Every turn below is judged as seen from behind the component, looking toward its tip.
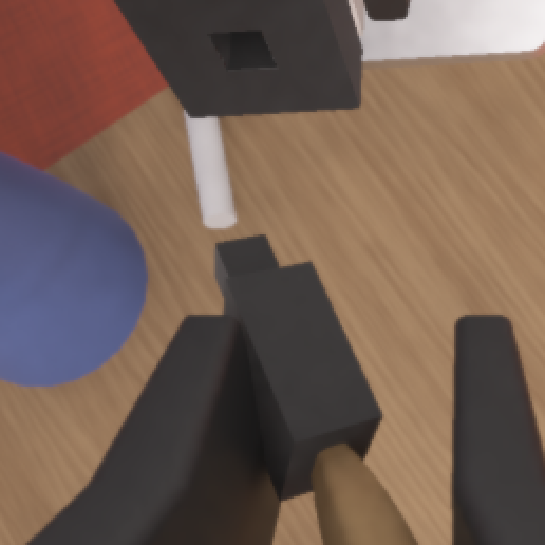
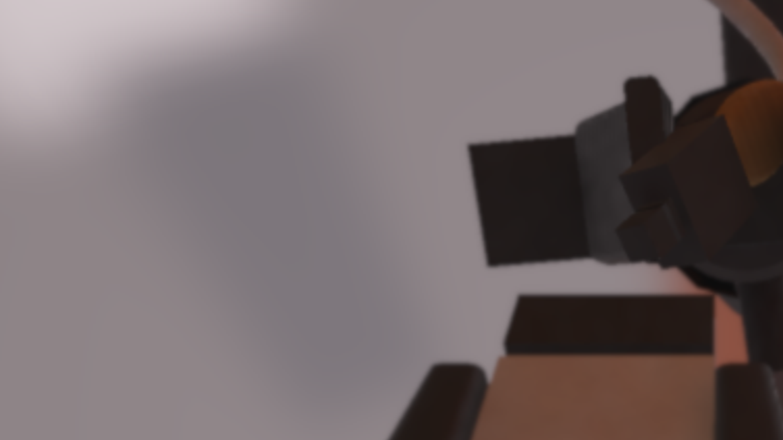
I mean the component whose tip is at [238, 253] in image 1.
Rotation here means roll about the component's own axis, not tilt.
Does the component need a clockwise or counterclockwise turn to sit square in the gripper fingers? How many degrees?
Counterclockwise, 18.3 degrees
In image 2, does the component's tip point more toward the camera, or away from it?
Toward
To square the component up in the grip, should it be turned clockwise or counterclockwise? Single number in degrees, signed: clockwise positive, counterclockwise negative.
-18.3
